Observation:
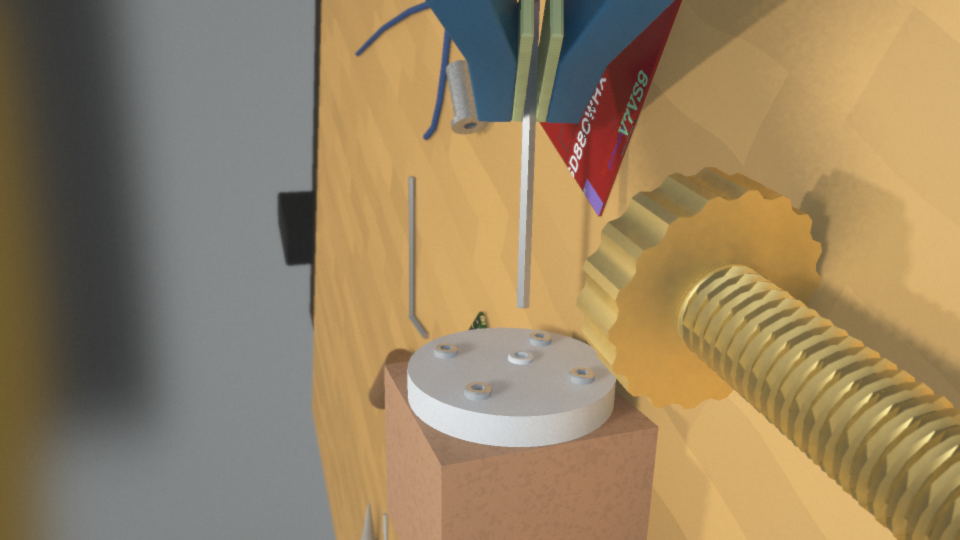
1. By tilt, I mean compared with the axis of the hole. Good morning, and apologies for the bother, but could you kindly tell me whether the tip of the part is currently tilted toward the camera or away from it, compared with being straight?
Toward
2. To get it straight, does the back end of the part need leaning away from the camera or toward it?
Toward the camera
